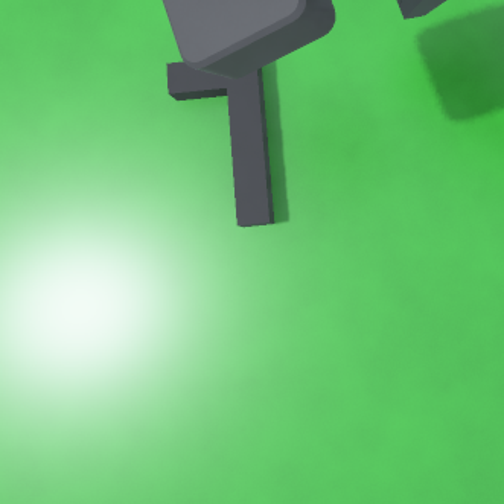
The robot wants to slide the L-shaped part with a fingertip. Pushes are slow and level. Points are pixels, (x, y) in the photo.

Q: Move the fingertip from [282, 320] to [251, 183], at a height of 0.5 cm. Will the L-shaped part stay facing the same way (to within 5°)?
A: Yes.
